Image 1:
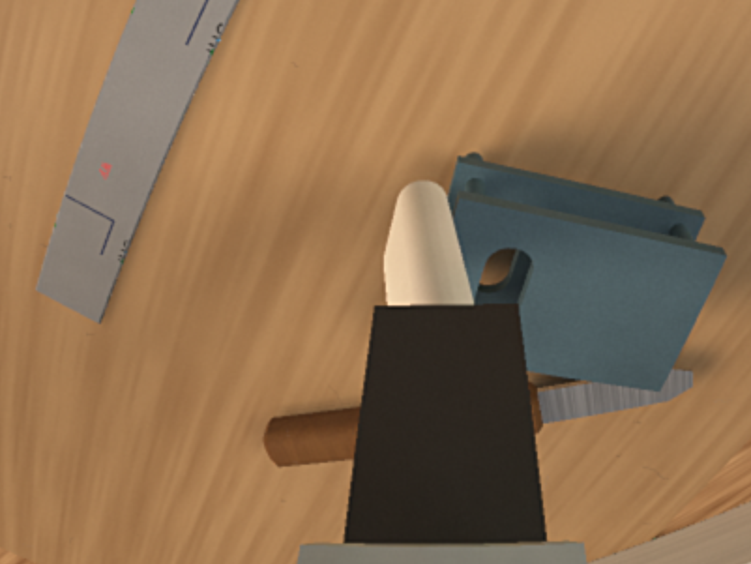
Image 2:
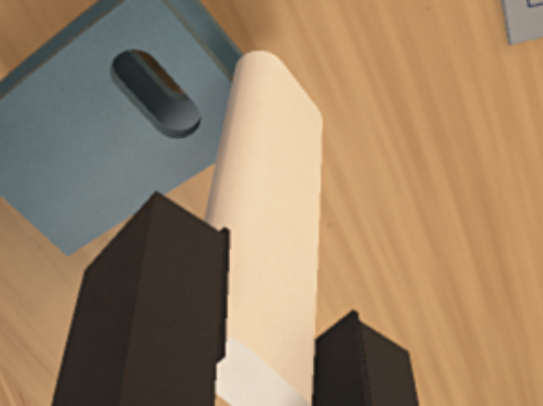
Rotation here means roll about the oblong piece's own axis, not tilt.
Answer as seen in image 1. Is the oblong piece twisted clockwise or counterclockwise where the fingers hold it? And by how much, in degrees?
15° clockwise
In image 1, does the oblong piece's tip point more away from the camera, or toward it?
away
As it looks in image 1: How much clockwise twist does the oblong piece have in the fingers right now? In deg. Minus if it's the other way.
15
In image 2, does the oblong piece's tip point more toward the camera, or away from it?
away
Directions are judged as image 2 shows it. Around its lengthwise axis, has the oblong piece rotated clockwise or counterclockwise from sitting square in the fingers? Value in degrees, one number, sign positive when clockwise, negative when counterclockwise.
15
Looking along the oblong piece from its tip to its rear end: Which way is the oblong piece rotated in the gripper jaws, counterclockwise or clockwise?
counterclockwise
